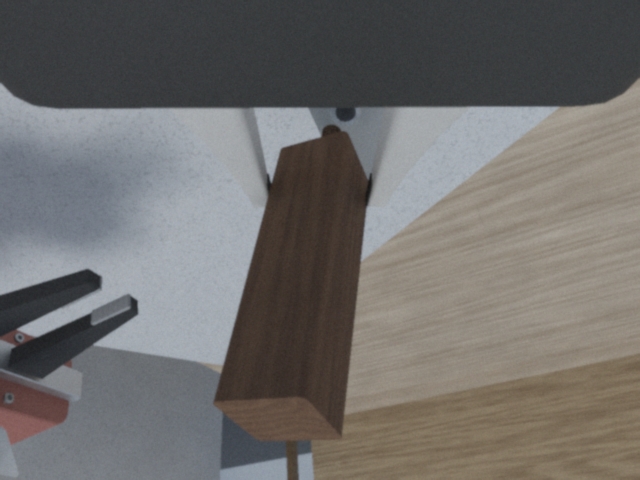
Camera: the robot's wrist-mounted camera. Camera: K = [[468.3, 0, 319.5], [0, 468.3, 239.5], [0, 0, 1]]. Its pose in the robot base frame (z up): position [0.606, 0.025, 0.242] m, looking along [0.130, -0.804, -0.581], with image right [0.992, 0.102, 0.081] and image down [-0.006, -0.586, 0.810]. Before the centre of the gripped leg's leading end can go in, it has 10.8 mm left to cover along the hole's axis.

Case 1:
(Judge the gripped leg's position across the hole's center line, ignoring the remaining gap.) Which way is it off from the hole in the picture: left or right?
Left

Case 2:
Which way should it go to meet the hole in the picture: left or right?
Right

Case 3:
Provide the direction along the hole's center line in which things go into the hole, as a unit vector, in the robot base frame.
[0.09, -0.18, -0.98]
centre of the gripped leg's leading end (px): (332, 132)
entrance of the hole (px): (345, 112)

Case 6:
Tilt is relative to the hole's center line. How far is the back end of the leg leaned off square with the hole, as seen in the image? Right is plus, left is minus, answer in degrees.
-8°
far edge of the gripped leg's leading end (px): (332, 140)

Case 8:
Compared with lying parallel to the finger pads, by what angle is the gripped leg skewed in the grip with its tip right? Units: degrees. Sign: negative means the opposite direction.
7

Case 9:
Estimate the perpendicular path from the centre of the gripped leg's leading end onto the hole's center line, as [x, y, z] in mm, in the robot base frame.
[5.4, 3.3, -0.1]
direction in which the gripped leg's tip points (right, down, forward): [0.12, -0.74, 0.67]
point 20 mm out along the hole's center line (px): (347, 138)
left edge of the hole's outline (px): (335, 113)
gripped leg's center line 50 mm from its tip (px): (315, 222)

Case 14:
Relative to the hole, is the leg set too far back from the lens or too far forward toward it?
Too far back from the lens, 2.3 mm.

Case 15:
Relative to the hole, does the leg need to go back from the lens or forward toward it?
Forward toward the lens, 2.3 mm.

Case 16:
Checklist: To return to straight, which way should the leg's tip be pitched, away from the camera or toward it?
The tip should be pitched 4° away from the camera.

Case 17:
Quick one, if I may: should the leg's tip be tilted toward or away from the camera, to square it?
Away

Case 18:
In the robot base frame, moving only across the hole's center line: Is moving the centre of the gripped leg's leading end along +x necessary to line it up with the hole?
yes
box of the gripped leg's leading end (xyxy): [322, 124, 341, 140]
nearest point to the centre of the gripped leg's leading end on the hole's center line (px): (346, 125)
